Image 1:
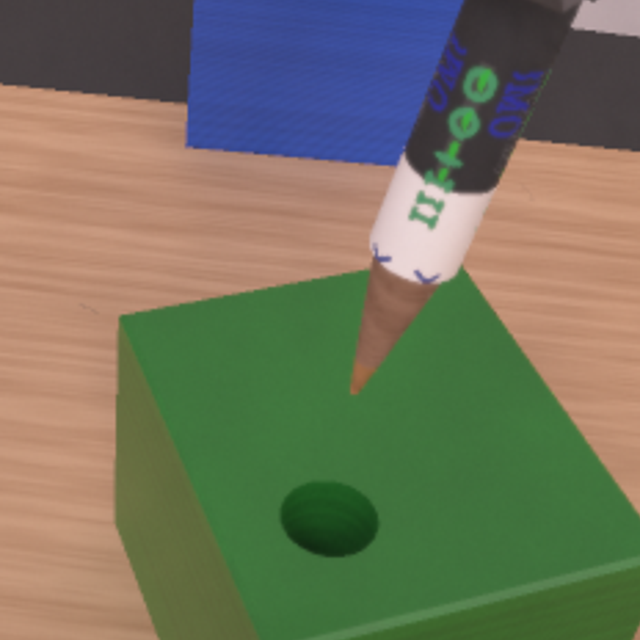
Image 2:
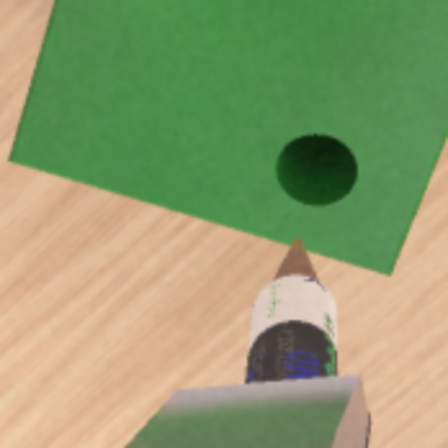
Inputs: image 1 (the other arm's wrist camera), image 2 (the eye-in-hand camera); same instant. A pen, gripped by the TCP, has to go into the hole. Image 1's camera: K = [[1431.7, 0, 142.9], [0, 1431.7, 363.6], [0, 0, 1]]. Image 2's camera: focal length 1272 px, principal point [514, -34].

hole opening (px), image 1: [329, 518]
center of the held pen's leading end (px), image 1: [353, 391]
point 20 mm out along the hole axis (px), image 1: [347, 417]
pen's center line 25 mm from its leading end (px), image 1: [418, 240]
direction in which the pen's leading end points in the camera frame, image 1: [-0.20, 0.70, 0.68]
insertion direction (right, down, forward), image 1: [-0.03, 0.72, 0.70]
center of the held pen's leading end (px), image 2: [297, 241]
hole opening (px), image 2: [316, 170]
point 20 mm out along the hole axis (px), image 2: [303, 233]
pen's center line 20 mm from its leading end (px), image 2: [295, 302]
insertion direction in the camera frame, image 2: [-0.05, -0.33, 0.94]
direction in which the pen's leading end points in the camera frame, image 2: [-0.15, -0.19, 0.97]
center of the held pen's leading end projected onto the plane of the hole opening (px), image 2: [314, 165]
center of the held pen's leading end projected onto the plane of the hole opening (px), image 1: [331, 513]

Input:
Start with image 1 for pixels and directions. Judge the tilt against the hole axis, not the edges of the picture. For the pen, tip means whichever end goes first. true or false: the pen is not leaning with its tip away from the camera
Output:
true

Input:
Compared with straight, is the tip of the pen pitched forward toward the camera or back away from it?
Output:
The tip is pitched forward toward the camera.

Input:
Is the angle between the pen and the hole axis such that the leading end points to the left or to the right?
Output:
left

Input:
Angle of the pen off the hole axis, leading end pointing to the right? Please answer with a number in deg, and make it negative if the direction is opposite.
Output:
-9

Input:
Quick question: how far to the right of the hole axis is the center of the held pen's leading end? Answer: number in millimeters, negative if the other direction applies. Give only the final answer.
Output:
0.2

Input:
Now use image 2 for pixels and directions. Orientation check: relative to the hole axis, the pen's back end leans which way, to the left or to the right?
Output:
right

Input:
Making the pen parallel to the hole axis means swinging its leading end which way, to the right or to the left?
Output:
right
